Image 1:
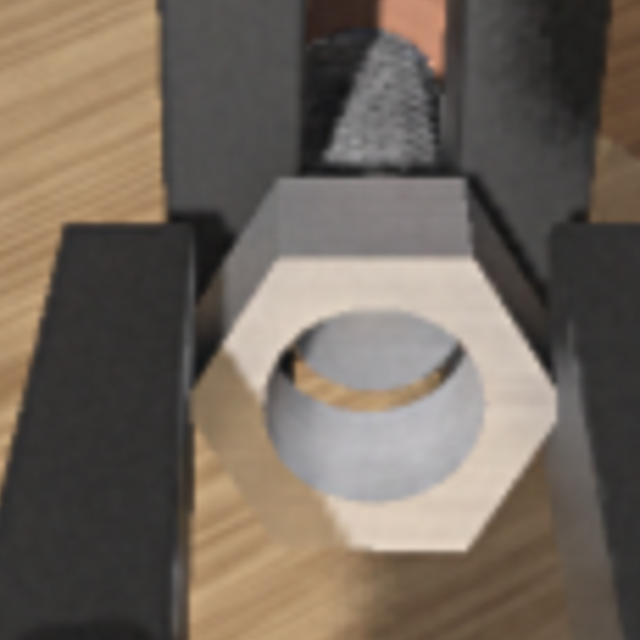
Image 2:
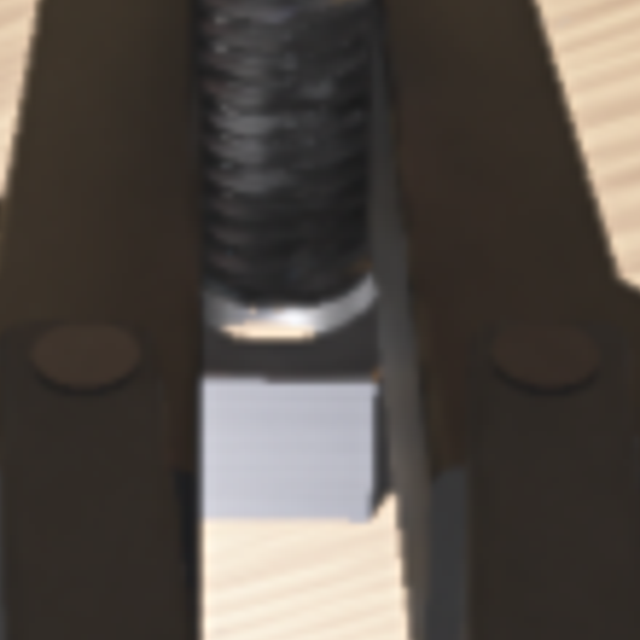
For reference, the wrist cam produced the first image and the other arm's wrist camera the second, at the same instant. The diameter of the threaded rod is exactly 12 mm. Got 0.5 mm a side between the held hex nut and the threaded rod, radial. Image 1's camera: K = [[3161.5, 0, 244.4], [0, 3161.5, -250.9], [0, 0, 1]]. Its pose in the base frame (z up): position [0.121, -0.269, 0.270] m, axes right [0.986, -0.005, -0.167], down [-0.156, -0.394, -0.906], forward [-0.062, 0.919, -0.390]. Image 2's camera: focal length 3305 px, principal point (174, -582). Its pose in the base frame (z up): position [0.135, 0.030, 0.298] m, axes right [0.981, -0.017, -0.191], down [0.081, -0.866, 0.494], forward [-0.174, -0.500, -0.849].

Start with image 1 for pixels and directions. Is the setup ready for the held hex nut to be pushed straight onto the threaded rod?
Yes. It's lined up and straight, so push it straight on.
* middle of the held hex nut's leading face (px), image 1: (369, 318)
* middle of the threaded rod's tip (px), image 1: (374, 312)
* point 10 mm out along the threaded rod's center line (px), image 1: (380, 397)
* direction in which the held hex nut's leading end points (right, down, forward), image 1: [0.01, -0.33, 0.94]
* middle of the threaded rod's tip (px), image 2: (278, 247)
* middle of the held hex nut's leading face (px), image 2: (271, 259)
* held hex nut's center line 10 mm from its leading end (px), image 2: (270, 395)
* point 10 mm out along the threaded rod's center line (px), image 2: (276, 383)
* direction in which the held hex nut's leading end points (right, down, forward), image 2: [0.00, -0.90, -0.44]
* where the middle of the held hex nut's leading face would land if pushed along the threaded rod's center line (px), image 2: (271, 247)
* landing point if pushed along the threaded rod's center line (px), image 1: (368, 311)
